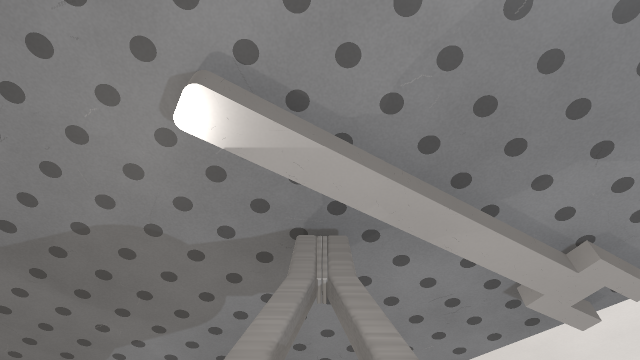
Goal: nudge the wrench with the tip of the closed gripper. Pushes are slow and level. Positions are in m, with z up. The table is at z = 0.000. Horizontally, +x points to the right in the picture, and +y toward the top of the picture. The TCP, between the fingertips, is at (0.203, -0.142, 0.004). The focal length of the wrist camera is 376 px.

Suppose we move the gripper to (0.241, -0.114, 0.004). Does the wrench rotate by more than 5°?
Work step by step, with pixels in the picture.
The push goes from (322, 248) to (443, 187).
In the picture, it goes mostly right.
The center of mass is at (462, 229).
The push's line passes above the center of mass.
Pushing right, above the center of mass, turns it clockwise.
Answer: Yes.

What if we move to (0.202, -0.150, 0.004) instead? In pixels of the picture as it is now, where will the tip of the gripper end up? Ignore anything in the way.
(319, 262)

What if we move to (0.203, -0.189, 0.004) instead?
(320, 322)
